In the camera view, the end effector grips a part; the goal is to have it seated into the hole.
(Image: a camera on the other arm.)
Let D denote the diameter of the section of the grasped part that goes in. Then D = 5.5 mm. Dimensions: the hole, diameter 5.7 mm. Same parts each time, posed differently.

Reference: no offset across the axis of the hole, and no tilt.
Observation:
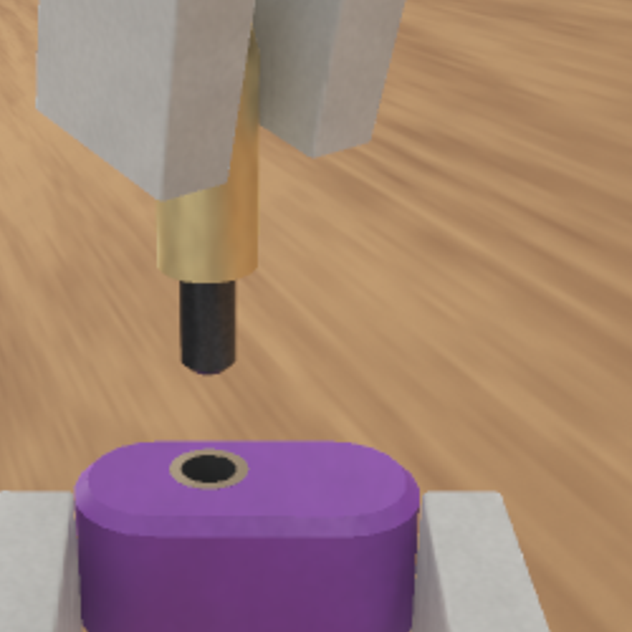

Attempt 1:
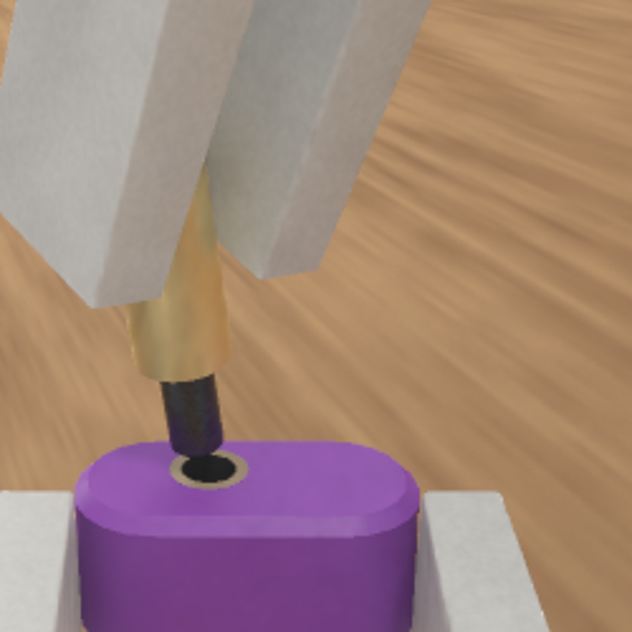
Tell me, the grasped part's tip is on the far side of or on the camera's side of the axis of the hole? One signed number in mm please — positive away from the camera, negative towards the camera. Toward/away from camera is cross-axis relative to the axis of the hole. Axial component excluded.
-0.3

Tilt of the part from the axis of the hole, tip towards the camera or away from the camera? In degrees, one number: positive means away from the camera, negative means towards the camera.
5

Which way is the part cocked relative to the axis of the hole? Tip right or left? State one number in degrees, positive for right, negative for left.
7

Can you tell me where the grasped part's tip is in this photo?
(198, 447)

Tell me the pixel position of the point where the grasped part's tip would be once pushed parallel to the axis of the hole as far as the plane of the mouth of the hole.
(198, 470)

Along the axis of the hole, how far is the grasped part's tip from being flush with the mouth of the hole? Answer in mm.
2.7 mm

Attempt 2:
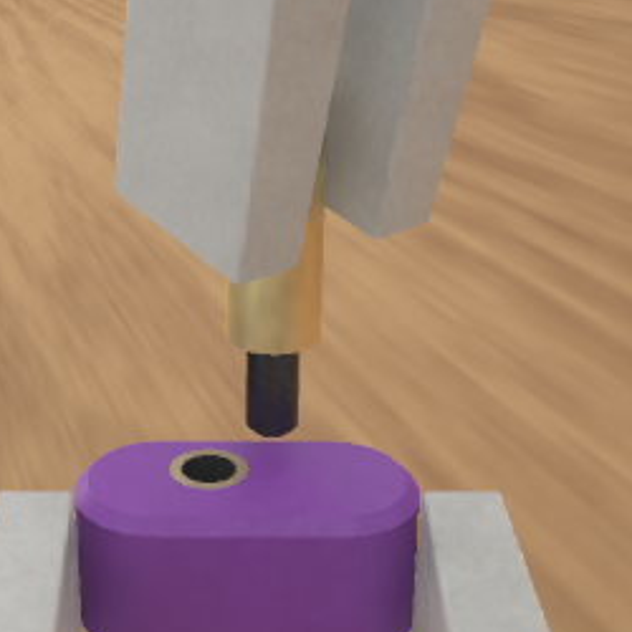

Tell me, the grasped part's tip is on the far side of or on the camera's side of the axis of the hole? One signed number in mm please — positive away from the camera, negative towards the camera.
5.6

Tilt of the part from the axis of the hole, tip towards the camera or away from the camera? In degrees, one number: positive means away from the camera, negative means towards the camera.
0

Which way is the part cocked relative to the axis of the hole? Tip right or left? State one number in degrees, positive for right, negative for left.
0

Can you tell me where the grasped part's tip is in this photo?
(271, 428)

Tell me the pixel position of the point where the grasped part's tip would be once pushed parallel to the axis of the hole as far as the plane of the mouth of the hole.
(271, 442)

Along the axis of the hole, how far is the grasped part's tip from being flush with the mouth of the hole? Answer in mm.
1.6 mm

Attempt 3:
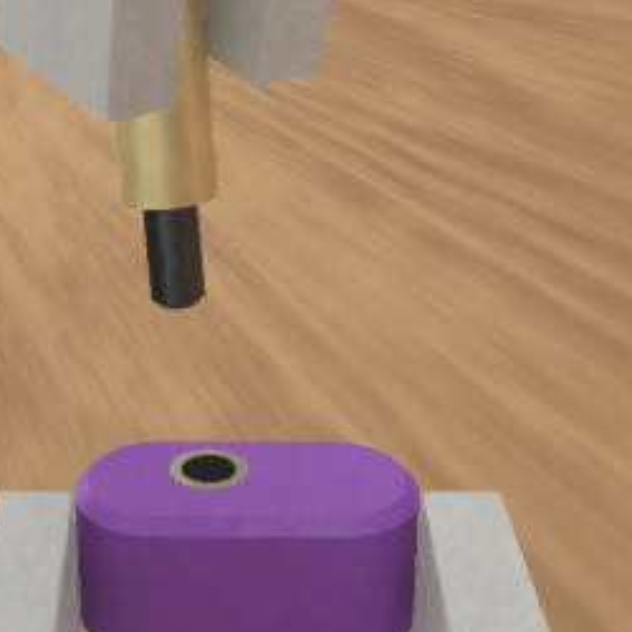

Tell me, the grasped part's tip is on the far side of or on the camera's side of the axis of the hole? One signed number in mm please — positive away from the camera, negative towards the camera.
3.8

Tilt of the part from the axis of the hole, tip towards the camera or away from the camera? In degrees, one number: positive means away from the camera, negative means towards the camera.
-5

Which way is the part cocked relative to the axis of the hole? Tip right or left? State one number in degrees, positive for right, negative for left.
4

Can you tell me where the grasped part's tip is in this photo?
(178, 303)

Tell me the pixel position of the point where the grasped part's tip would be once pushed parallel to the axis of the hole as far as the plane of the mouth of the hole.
(181, 450)

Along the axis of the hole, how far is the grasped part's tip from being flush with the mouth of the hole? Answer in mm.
16.9 mm

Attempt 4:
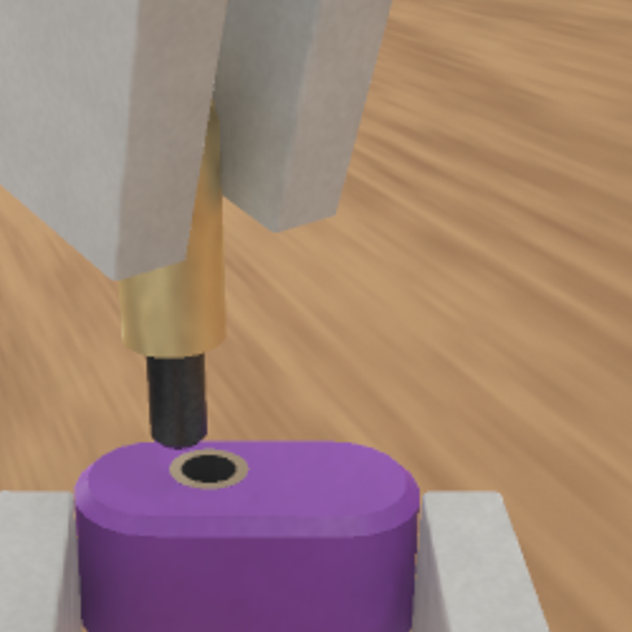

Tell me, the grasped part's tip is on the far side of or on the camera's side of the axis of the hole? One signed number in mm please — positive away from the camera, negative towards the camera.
-7.5

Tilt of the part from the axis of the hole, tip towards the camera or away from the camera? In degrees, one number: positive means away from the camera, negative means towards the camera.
0

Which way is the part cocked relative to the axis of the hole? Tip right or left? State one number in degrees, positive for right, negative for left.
2

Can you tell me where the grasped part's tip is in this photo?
(179, 439)

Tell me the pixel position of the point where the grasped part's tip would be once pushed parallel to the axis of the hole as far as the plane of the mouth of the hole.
(180, 507)

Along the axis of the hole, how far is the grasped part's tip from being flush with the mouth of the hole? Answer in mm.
7.6 mm

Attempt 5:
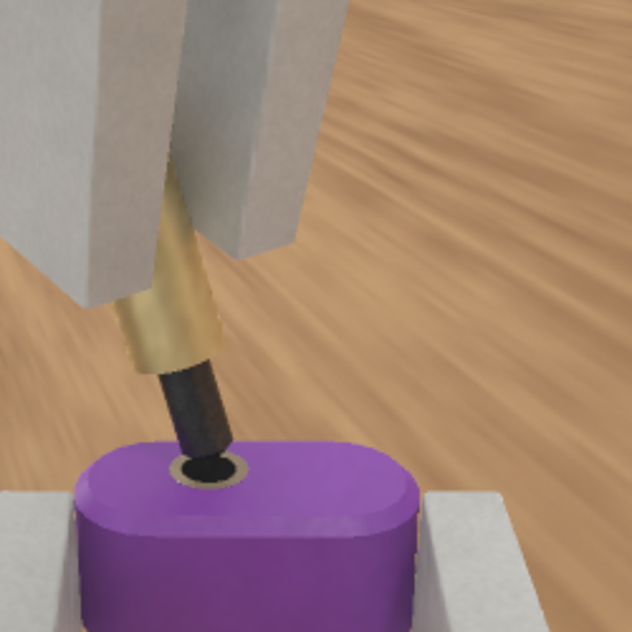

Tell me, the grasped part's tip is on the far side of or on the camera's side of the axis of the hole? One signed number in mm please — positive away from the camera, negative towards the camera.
0.1

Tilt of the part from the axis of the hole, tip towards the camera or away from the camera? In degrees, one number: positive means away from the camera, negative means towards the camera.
-6

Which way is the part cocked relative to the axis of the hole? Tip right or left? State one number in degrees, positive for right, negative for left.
15

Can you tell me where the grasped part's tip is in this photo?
(209, 451)

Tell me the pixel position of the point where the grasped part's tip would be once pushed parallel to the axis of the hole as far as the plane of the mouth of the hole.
(209, 468)

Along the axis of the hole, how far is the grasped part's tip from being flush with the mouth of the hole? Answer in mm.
2.0 mm

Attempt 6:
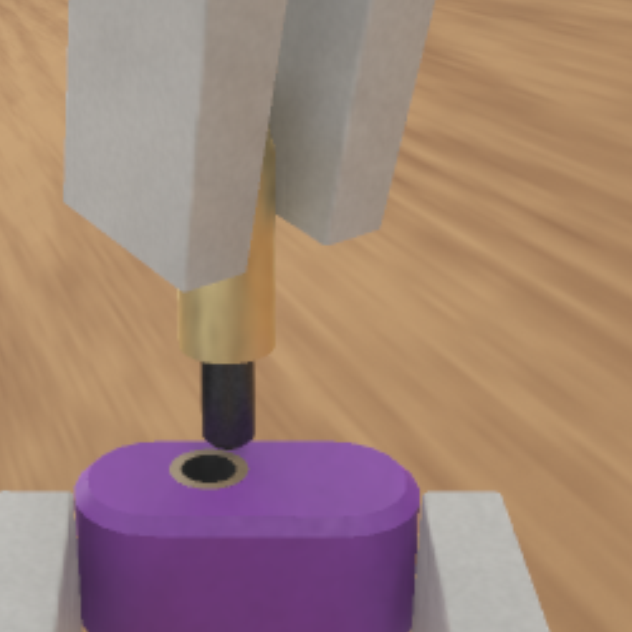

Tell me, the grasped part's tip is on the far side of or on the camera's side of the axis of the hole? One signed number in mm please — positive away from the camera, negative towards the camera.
3.3

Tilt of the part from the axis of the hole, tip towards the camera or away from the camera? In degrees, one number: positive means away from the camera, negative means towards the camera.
-1

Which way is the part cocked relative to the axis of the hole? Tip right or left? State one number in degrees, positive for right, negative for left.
1

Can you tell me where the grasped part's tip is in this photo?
(228, 440)

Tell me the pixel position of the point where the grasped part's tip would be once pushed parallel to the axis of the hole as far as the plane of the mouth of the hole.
(228, 453)

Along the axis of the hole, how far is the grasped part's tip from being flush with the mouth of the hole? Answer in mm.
1.5 mm
